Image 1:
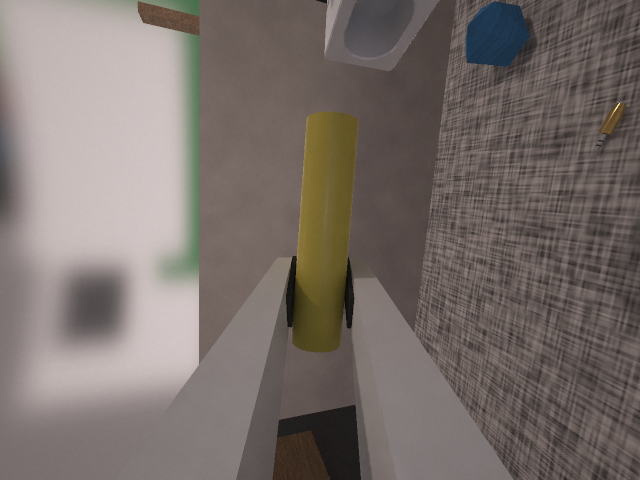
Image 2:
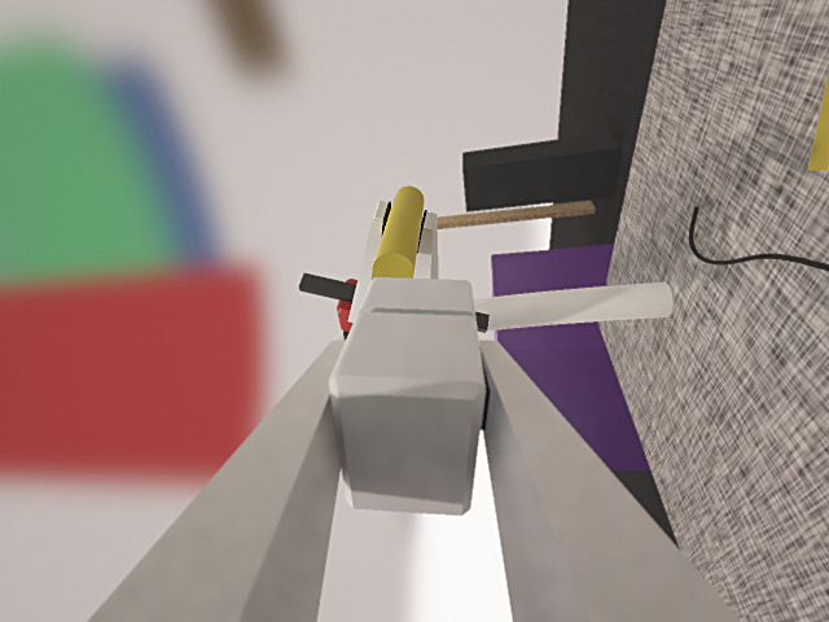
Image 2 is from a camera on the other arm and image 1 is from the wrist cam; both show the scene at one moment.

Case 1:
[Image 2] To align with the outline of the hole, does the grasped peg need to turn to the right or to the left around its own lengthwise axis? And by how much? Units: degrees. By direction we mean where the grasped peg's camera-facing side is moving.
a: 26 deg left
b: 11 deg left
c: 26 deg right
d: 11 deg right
b
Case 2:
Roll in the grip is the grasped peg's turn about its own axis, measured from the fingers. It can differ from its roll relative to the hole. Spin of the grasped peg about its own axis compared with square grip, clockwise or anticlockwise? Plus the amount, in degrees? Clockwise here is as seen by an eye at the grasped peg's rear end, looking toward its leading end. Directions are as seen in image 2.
anticlockwise, 1 deg
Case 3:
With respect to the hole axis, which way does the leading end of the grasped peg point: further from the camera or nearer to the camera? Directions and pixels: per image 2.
further
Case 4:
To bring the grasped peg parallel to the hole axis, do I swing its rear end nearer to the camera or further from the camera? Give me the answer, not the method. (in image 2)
further
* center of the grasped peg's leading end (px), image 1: (332, 126)
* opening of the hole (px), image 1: (376, 28)
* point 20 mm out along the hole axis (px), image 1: (374, 97)
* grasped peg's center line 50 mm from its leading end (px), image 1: (318, 310)
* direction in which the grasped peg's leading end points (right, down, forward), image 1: [0.07, -0.99, -0.07]
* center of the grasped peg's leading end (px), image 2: (391, 281)
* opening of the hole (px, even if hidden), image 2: (420, 335)
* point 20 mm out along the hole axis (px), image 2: (424, 298)
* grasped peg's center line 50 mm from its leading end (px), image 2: (406, 216)
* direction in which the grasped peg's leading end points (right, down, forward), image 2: [-0.08, 0.62, -0.78]
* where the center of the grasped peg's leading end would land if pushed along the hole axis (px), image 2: (376, 330)
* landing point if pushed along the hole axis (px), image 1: (336, 23)
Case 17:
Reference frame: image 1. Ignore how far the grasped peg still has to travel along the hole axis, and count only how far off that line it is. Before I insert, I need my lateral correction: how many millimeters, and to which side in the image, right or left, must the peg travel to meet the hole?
11.0 mm, right
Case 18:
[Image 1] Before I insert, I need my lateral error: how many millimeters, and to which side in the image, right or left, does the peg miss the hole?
11.0 mm, left
